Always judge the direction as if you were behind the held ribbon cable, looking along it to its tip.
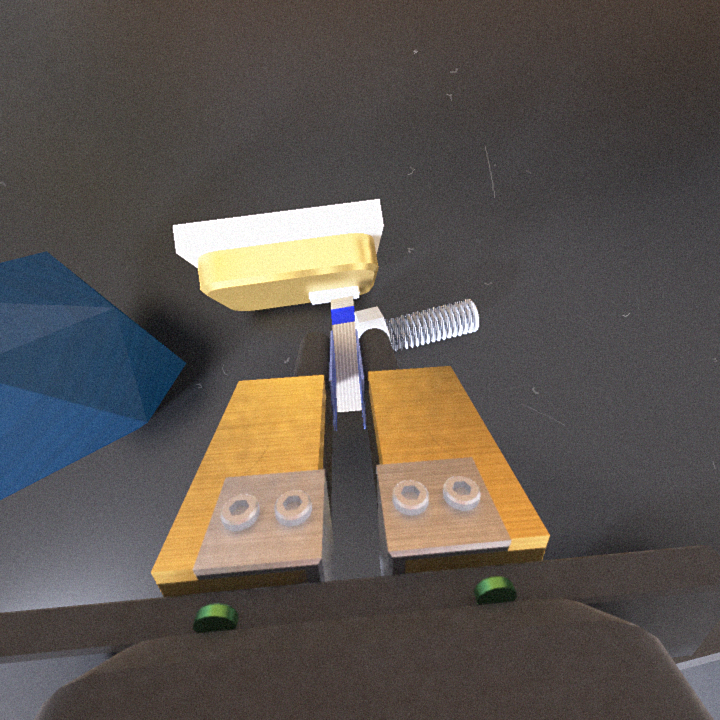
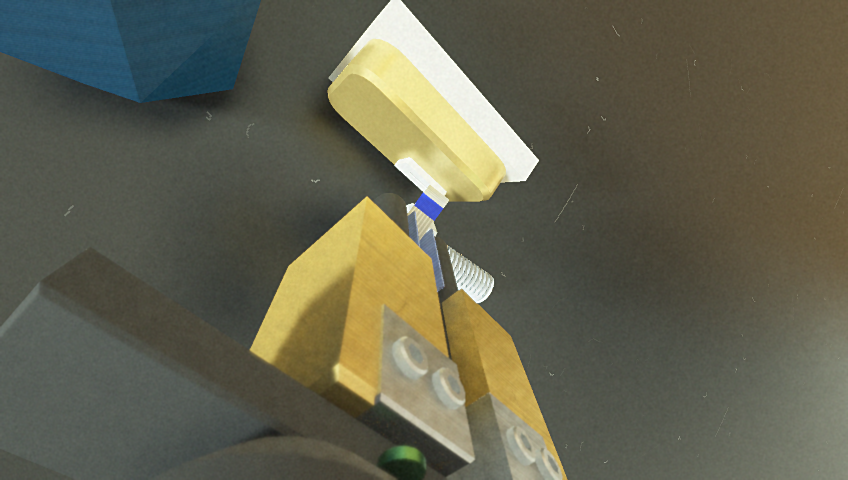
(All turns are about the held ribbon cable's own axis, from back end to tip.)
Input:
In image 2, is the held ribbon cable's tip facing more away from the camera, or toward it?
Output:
Away

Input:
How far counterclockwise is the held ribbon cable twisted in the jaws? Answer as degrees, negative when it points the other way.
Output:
18.4

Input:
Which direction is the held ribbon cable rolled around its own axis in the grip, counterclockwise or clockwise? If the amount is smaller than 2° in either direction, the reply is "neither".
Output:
Counterclockwise
